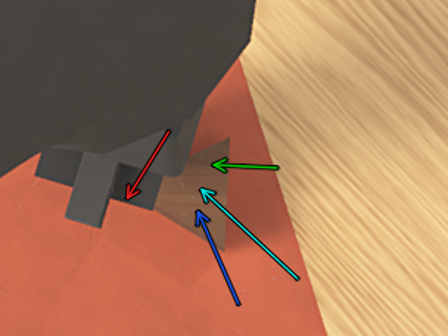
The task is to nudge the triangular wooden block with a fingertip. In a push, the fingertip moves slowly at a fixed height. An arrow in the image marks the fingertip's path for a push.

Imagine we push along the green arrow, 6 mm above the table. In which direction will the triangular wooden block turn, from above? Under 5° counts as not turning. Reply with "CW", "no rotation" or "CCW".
CCW
